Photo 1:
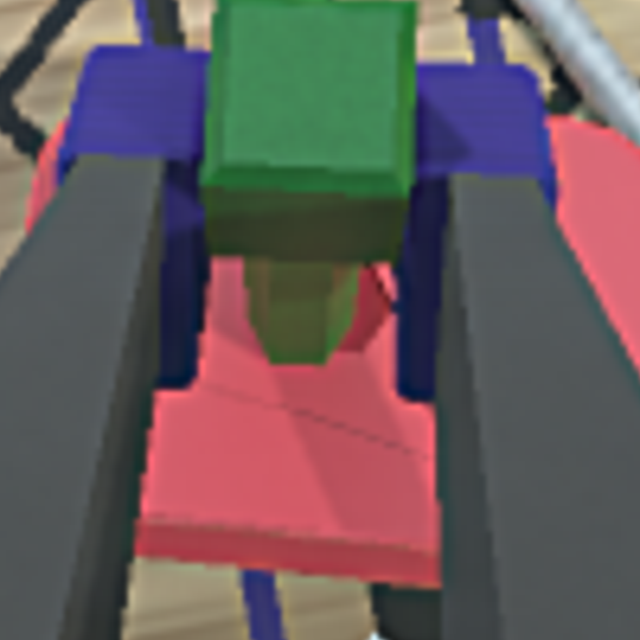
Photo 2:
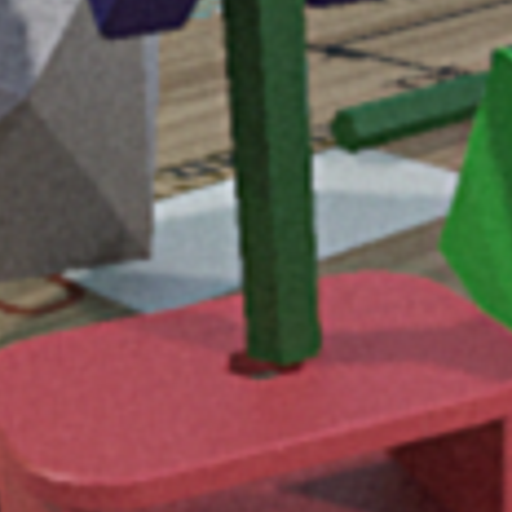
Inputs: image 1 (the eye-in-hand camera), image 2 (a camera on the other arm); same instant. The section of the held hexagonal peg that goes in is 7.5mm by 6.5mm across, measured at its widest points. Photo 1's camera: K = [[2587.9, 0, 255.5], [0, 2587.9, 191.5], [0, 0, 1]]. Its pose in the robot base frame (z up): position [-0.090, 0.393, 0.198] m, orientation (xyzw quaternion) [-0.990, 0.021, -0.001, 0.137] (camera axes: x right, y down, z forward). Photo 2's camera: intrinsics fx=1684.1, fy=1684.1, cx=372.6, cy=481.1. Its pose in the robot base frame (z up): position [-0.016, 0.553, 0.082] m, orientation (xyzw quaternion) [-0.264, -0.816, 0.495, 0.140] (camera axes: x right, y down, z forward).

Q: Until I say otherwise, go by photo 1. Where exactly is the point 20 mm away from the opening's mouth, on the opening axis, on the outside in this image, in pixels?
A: (346, 229)
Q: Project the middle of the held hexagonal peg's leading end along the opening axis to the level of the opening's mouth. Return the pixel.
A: (299, 320)
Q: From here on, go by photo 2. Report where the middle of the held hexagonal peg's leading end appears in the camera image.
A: (284, 348)
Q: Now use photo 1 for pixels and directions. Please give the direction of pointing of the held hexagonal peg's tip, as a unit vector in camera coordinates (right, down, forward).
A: [0.00, 0.27, 0.96]
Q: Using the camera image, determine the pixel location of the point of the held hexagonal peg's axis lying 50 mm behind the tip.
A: (310, 102)
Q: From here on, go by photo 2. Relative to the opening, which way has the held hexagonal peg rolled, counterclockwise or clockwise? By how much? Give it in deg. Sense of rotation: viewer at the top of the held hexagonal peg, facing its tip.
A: Counterclockwise, 2.8°
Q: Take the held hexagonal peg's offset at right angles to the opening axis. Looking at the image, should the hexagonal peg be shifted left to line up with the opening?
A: Yes
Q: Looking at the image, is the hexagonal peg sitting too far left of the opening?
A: No
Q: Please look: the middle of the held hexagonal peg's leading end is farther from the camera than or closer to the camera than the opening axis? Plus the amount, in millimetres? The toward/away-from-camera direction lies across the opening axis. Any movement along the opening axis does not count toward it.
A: Farther, 2.4 mm
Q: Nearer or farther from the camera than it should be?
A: farther
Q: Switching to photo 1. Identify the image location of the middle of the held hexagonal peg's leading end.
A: (299, 319)
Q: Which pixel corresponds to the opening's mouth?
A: (338, 302)
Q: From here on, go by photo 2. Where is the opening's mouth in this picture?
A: (264, 362)
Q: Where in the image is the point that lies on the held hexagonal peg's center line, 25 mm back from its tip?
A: (267, 68)
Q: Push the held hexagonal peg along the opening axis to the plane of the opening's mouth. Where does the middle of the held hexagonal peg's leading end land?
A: (284, 349)
